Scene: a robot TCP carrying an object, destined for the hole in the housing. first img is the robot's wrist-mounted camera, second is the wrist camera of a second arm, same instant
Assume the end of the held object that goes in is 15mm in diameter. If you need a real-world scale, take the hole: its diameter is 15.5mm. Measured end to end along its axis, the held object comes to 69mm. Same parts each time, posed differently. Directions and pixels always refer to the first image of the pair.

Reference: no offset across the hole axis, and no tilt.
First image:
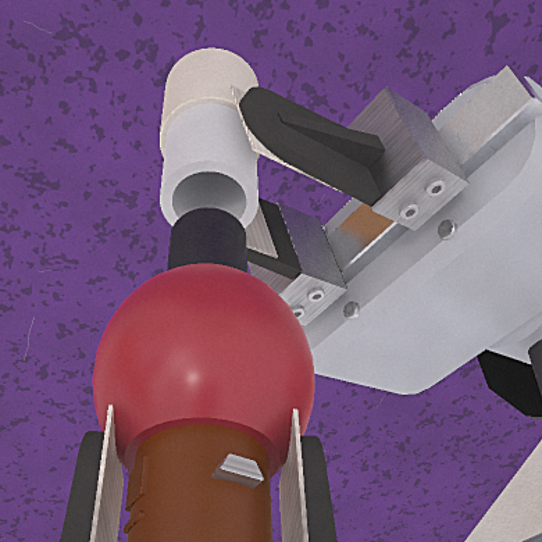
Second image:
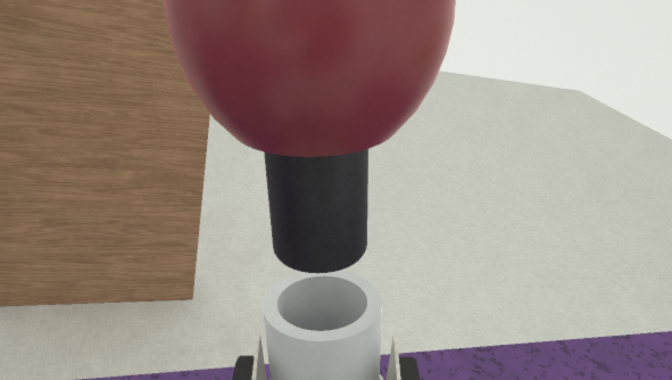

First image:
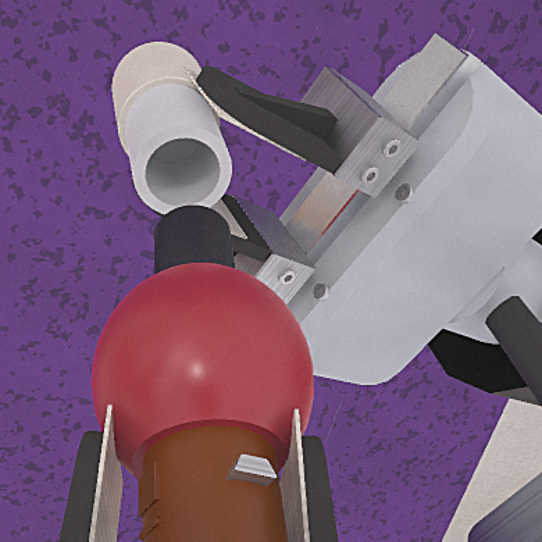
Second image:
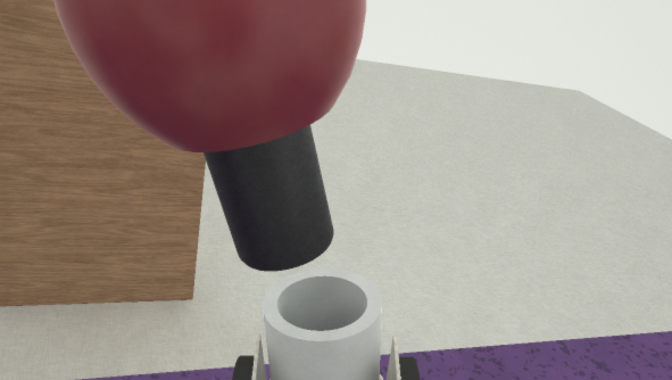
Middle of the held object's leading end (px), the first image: (192, 233)

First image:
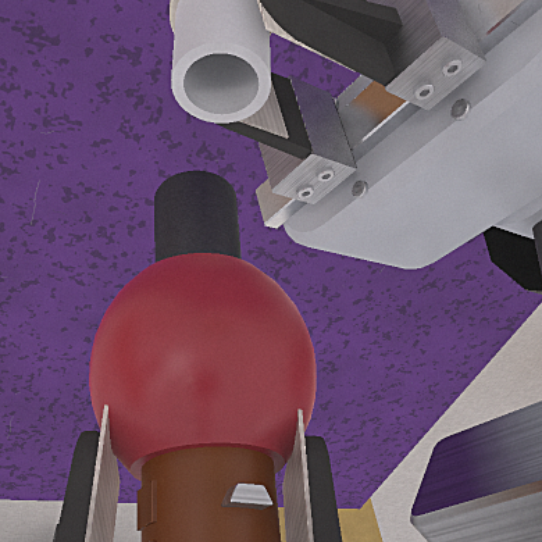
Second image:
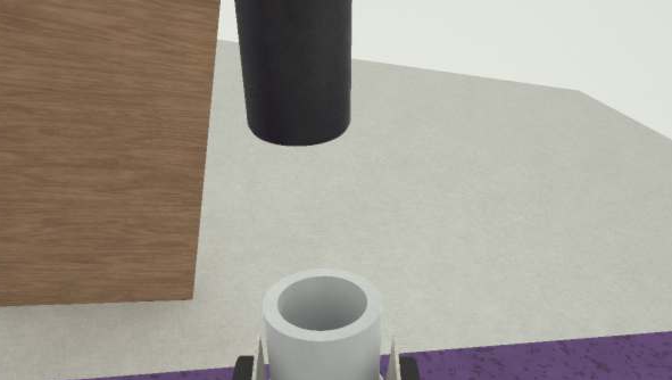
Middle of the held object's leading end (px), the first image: (195, 196)

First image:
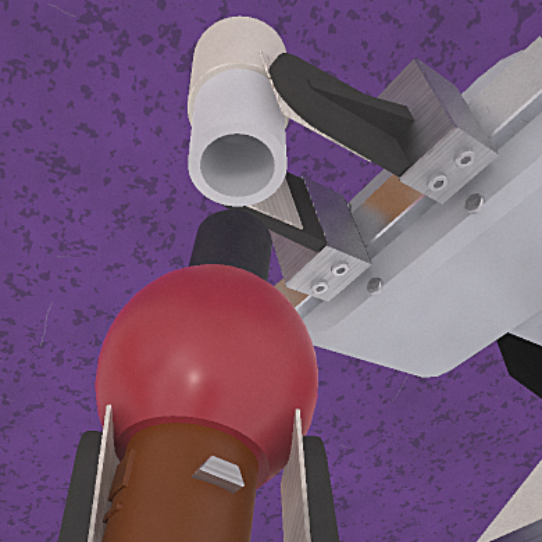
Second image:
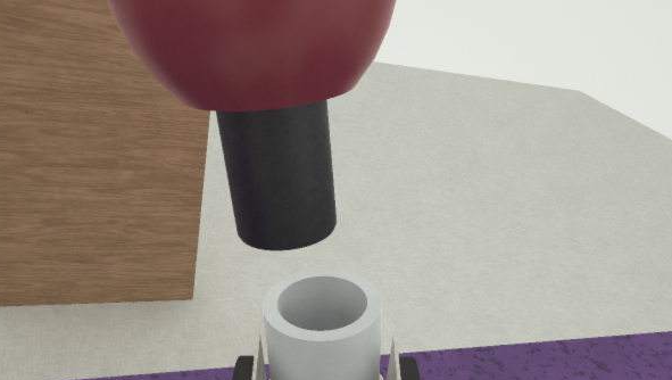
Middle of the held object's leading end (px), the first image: (234, 238)

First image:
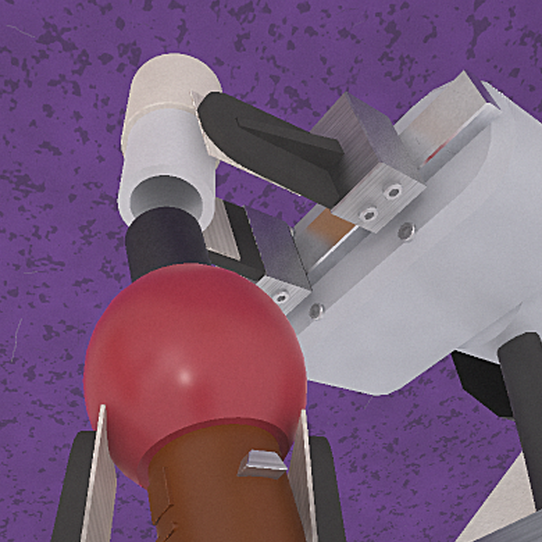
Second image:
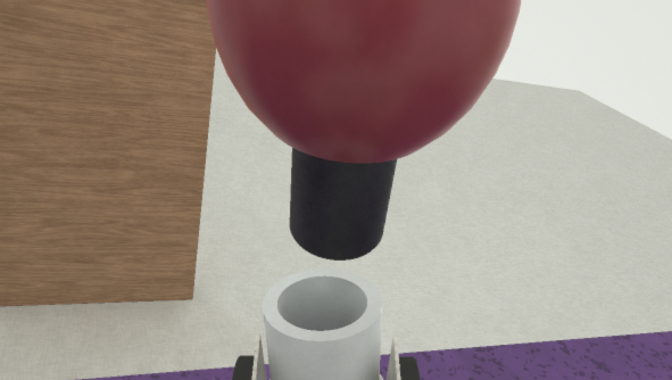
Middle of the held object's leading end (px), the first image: (163, 235)
